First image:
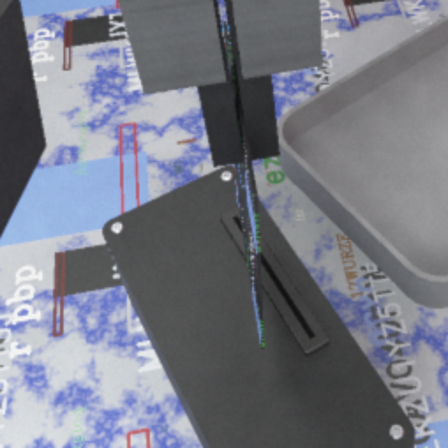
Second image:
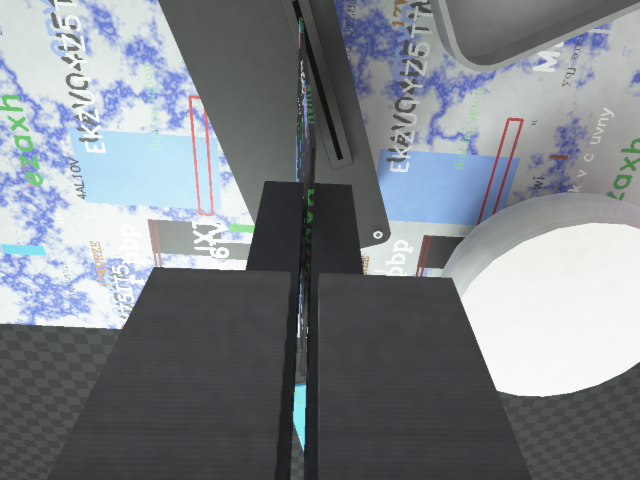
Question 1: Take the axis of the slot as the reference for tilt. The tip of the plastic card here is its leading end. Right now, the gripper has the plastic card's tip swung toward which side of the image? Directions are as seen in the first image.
Left

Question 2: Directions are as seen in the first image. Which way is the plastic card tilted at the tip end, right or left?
Left

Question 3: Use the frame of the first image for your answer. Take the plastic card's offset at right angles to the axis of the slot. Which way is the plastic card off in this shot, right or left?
It's off to the left.

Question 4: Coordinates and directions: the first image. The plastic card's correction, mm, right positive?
7 mm

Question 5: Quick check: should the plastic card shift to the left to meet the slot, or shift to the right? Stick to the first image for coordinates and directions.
It should shift to the right.

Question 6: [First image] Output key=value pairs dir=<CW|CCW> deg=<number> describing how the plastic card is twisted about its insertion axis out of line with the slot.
dir=CW deg=19

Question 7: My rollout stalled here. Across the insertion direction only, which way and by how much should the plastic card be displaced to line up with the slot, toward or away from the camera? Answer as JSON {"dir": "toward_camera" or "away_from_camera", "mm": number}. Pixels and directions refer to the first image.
{"dir": "away_from_camera", "mm": 4}

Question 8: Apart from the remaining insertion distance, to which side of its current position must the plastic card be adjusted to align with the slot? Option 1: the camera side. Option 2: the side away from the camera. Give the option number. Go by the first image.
2

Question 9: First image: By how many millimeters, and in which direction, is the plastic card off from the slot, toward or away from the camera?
4 mm toward the camera

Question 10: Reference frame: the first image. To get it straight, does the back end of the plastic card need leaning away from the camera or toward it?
Away from the camera
